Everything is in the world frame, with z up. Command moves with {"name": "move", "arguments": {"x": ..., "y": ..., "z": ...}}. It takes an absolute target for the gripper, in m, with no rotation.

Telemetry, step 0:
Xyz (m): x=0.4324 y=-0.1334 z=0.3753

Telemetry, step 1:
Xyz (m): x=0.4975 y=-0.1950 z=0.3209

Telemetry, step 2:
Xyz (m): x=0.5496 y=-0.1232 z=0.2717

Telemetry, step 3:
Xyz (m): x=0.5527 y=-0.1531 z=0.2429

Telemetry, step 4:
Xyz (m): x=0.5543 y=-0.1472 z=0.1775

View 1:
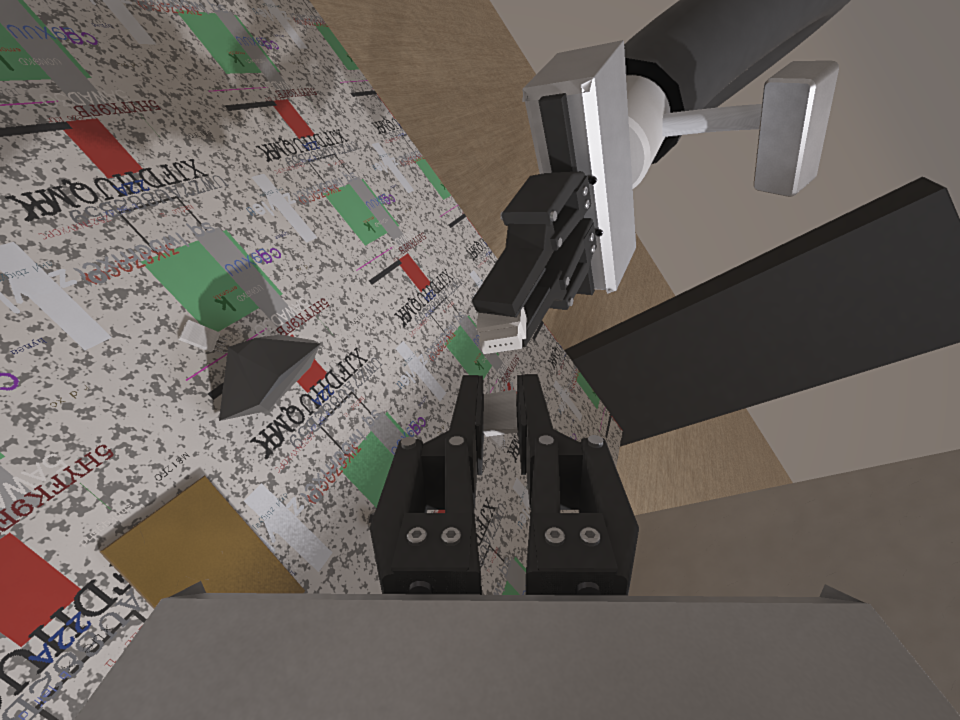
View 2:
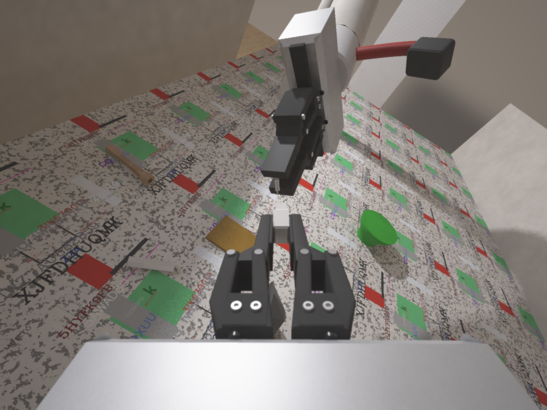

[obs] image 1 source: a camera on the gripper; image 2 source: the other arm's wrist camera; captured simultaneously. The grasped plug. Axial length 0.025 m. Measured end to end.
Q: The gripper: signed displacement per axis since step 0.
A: x=0.1219 y=-0.0138 z=-0.1978
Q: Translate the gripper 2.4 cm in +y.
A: {"name": "move", "arguments": {"x": 0.5543, "y": -0.1232, "z": 0.1775}}
